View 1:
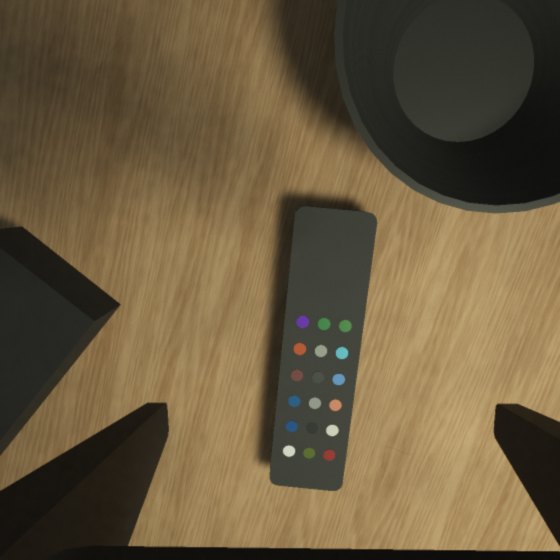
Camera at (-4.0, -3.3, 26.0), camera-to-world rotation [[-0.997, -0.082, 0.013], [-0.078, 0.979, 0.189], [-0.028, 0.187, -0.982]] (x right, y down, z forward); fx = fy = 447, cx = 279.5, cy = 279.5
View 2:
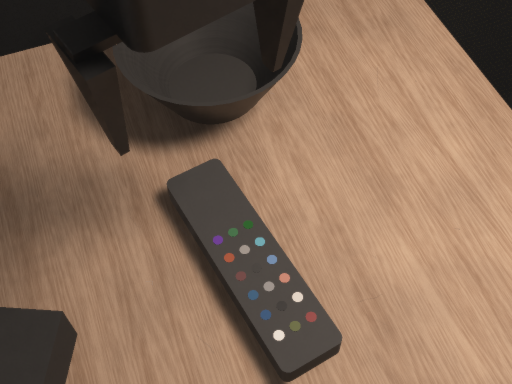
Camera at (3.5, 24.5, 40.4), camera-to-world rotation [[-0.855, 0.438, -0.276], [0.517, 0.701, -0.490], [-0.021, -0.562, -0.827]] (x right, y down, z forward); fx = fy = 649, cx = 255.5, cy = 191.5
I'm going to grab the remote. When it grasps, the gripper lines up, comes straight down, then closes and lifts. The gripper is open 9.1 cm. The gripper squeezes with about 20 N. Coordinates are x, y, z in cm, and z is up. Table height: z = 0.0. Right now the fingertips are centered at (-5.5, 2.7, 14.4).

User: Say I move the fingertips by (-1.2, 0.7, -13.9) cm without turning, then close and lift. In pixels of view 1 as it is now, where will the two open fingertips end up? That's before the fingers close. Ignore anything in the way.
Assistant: (251, 315) and (406, 315)

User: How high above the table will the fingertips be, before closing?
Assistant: 0.6 cm

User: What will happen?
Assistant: It's held firmly, and lifts cleanly.

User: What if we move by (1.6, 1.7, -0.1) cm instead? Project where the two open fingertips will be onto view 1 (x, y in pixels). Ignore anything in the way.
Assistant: (111, 464) and (425, 466)
